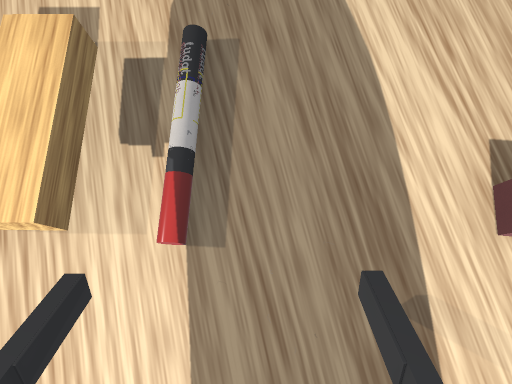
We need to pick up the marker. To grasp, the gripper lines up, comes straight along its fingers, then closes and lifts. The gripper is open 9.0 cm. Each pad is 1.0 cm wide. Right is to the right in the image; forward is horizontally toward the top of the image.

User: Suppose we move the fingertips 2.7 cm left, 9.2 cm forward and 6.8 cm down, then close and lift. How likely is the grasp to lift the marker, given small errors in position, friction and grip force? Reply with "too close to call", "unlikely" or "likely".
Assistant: likely

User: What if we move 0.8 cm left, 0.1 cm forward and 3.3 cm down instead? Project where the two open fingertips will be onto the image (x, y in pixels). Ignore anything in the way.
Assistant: [110, 279] and [317, 277]

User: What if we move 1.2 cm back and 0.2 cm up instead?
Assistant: [80, 324] and [364, 321]
